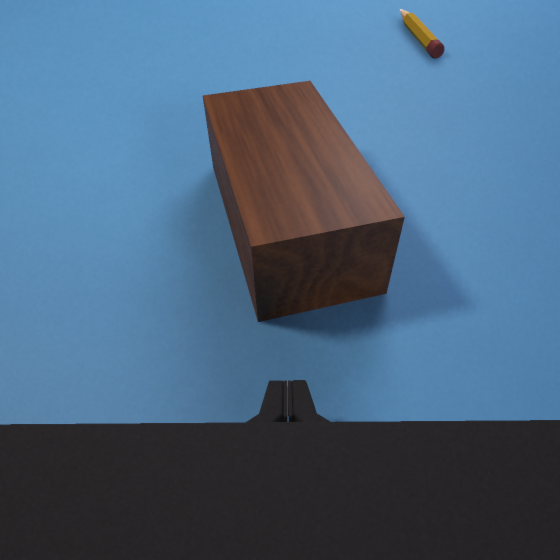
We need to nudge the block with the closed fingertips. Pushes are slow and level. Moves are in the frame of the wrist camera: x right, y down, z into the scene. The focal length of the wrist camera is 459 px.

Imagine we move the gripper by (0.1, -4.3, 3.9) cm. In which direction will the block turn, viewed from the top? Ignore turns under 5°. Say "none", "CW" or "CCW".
none

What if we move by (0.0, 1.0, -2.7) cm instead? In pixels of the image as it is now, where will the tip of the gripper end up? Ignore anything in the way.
(289, 466)
